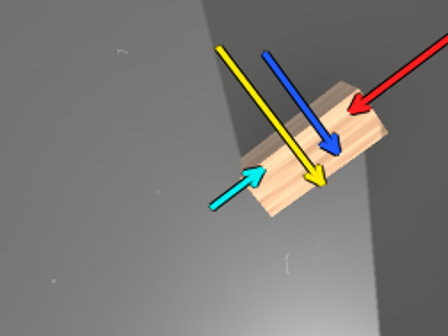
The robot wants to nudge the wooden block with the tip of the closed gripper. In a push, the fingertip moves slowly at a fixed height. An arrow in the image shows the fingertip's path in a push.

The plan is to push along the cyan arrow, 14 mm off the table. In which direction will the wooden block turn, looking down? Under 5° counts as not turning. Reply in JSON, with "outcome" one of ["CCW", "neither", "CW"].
{"outcome": "neither"}
